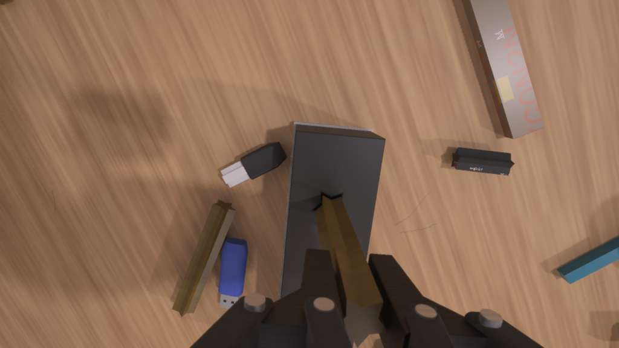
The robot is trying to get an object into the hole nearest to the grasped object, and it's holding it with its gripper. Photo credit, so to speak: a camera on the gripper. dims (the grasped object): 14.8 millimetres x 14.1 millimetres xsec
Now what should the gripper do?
It's lined up and straight, so push it straight in.
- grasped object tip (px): (330, 208)
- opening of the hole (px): (329, 206)
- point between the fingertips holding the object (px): (347, 271)
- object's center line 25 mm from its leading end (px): (335, 228)
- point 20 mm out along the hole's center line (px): (334, 222)
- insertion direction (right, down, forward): [-0.02, -0.24, 0.97]
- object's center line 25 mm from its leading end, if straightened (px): (336, 228)
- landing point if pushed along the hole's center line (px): (329, 206)
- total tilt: 0 degrees
